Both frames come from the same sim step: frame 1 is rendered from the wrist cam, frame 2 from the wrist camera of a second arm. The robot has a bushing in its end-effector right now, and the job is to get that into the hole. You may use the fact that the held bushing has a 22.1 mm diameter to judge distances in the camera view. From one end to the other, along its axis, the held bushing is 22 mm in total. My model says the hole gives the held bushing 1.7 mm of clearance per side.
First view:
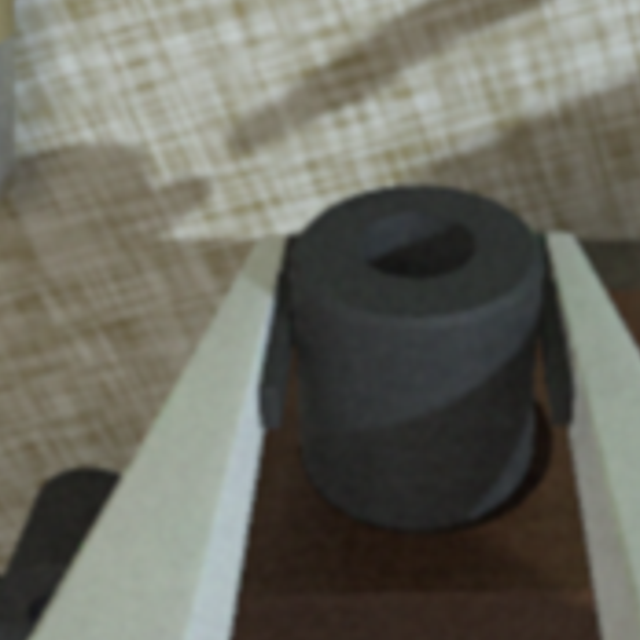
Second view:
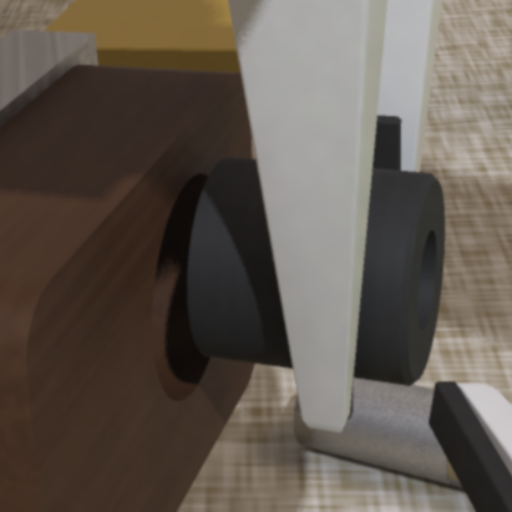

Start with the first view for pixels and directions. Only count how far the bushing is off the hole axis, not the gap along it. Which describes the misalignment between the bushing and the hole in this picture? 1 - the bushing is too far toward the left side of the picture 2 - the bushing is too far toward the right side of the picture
1
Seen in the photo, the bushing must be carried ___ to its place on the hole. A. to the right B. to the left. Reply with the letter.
A
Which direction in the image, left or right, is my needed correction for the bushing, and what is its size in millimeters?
Right, 1.0 mm
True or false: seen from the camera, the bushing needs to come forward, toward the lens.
False
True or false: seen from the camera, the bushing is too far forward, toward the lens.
True
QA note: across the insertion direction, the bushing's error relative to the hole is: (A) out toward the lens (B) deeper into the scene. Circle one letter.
A
